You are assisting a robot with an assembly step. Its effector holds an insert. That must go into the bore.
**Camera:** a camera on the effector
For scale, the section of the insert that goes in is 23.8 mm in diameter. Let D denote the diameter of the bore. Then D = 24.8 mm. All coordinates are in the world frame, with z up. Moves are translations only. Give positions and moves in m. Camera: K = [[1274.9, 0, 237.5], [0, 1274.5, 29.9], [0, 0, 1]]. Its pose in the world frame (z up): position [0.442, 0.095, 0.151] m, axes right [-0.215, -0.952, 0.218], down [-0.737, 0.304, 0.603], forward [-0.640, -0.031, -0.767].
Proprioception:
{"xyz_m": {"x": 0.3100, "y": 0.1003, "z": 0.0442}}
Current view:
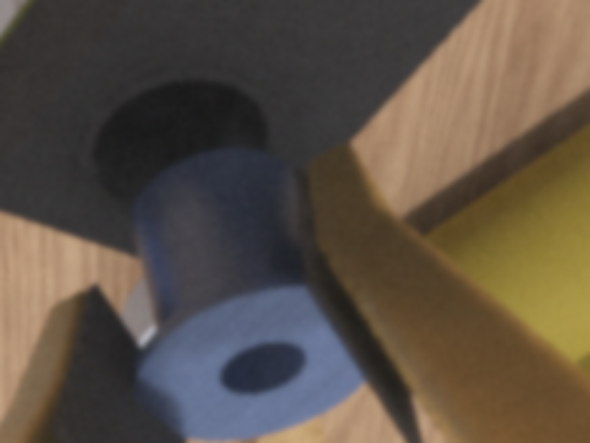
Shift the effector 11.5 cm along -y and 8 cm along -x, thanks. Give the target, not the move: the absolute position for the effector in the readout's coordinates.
{"x": 0.2300, "y": -0.0147, "z": 0.0442}
